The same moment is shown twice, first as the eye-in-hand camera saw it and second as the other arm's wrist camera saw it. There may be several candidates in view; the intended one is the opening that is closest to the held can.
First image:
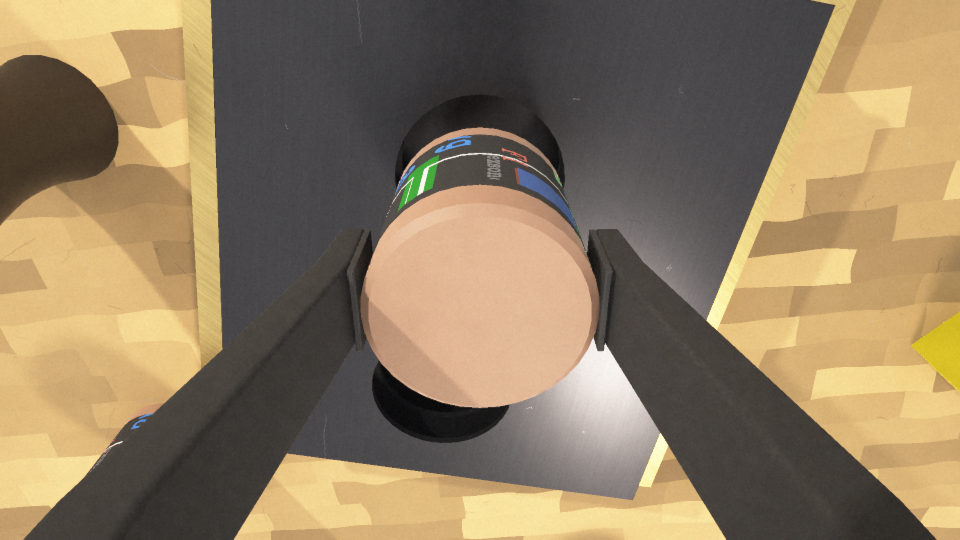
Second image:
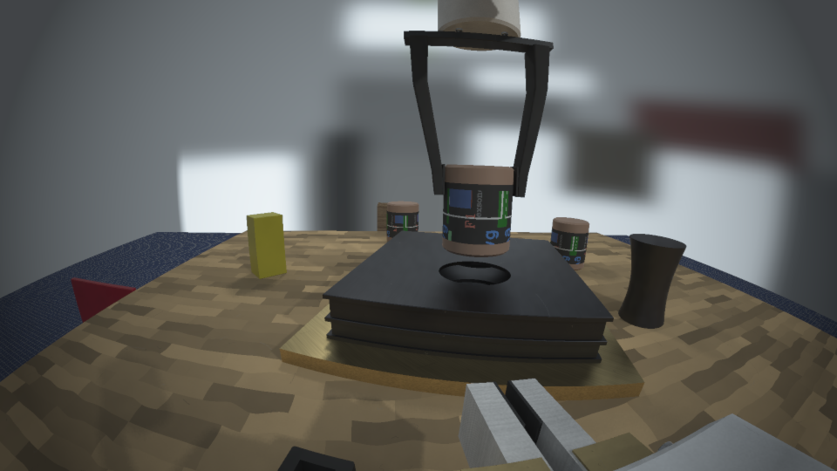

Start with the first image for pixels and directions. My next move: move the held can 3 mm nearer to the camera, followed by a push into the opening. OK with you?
Yes. It's already straight, so go ahead.
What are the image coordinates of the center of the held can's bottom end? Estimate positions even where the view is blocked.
[479, 209]
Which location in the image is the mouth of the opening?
[479, 181]
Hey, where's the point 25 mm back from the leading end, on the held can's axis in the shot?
[479, 243]
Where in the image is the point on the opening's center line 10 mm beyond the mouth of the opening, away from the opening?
[479, 191]
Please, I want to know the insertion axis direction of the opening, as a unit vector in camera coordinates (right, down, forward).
[0.01, -0.46, 0.89]
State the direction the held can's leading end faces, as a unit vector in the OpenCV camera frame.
[0.00, -0.46, 0.89]
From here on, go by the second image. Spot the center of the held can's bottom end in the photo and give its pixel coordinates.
[475, 248]
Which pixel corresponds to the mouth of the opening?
[474, 272]
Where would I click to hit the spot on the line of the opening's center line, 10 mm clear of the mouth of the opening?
[475, 259]
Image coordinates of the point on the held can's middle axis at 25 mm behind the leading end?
[477, 216]
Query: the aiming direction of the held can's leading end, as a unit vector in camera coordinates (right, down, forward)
[-0.01, 0.98, 0.20]
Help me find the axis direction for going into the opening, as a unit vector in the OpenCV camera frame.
[-0.03, 0.98, 0.20]
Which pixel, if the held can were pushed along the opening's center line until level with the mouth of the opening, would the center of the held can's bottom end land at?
[473, 270]
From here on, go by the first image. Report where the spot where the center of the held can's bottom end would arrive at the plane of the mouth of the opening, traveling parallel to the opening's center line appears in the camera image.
[480, 189]
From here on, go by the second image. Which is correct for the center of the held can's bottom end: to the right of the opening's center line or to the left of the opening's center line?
left
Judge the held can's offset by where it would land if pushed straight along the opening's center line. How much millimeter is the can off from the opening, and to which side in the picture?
1 mm to the left
